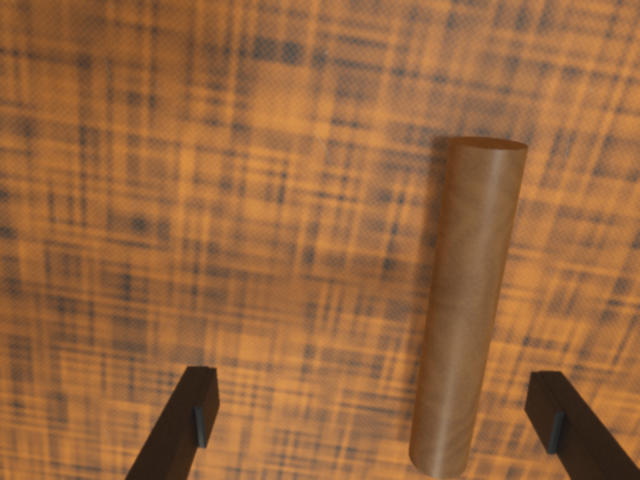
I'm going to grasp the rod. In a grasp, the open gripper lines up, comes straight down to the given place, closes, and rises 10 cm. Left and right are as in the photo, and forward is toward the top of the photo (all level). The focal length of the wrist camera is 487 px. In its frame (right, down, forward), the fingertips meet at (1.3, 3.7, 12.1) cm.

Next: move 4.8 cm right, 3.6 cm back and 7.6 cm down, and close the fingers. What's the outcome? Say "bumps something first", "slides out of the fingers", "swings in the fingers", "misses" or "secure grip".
secure grip

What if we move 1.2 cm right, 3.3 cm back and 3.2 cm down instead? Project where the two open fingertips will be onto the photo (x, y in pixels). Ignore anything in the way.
(283, 405) and (512, 409)

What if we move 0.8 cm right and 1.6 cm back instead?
(255, 438) and (549, 443)

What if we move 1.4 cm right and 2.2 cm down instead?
(283, 337) and (547, 341)

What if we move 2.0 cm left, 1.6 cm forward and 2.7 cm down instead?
(166, 279) and (430, 281)

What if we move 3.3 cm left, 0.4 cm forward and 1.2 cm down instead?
(107, 342) and (388, 345)
